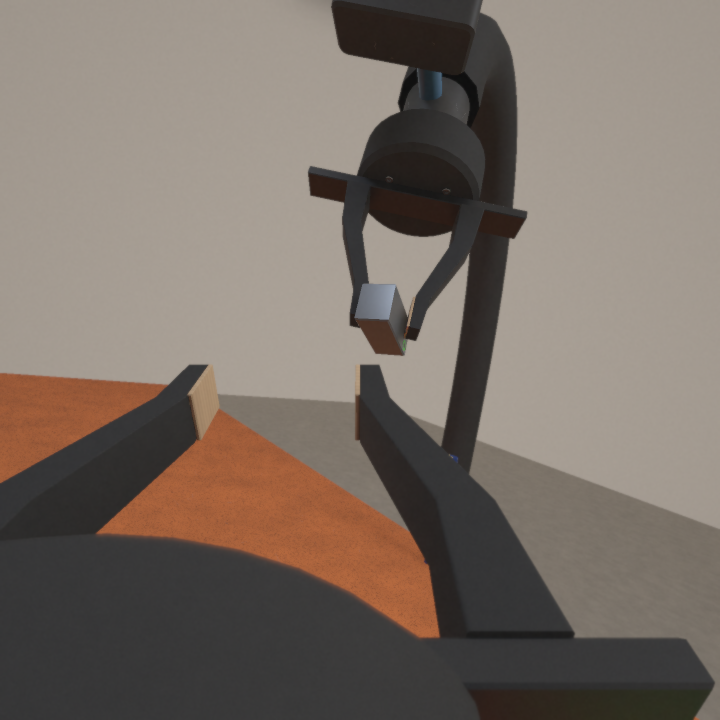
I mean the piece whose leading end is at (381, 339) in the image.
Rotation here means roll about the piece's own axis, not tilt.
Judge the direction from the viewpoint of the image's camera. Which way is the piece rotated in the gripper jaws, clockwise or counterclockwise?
counterclockwise
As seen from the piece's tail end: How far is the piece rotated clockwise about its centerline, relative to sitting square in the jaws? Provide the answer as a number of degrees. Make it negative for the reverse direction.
18
